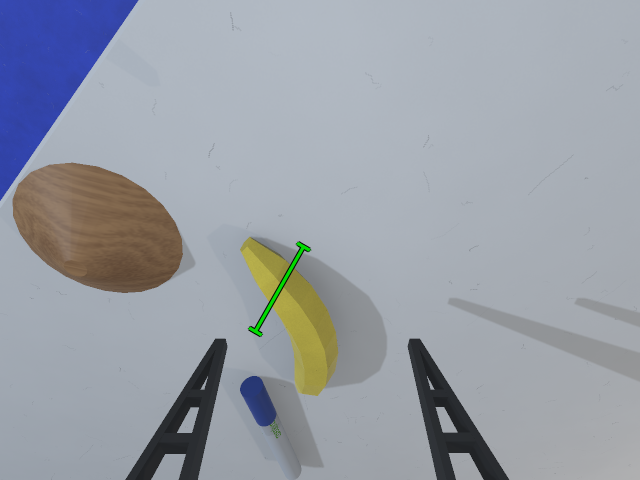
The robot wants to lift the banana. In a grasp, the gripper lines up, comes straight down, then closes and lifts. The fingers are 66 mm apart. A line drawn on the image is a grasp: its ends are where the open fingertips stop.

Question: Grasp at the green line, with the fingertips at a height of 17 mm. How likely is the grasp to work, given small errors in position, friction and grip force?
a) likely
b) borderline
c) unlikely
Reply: c
